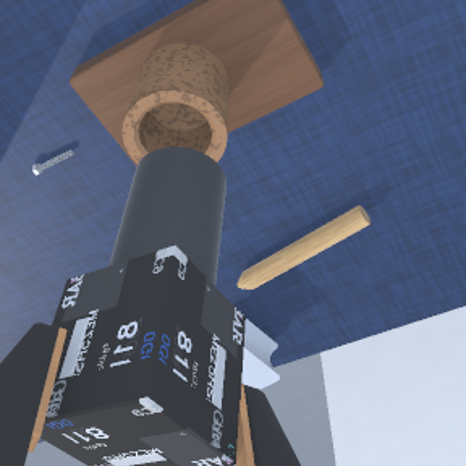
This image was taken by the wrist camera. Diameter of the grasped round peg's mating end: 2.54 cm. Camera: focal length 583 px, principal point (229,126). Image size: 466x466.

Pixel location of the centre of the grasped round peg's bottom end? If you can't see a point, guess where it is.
(181,175)
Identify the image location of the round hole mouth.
(174,136)
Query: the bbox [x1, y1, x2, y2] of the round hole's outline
[138, 105, 211, 166]
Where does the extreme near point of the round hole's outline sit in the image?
(179,105)
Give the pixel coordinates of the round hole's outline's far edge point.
(170,166)
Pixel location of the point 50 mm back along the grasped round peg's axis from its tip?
(149,342)
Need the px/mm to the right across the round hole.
2.9
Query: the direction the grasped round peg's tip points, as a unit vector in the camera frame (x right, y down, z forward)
[0.08, -0.65, 0.76]
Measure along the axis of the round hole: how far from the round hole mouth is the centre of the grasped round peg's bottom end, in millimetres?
41.3 mm
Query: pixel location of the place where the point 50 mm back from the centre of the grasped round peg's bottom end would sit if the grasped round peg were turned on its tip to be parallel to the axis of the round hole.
(161,321)
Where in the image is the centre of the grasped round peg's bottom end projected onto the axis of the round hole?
(161,213)
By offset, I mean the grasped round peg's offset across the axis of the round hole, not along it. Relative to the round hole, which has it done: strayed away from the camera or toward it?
toward
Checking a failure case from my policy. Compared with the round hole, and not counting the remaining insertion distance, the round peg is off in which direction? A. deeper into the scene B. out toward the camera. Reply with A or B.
B
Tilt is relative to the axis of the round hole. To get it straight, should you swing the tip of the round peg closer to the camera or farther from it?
farther
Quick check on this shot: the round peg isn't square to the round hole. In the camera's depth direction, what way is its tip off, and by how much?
Toward the camera, 9°
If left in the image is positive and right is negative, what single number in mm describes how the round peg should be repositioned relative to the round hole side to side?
+3.9 mm
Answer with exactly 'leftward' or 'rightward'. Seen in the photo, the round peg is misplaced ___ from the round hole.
rightward
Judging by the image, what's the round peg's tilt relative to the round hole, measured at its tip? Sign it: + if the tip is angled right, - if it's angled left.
2°
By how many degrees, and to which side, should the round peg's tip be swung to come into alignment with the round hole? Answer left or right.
2 degrees, left
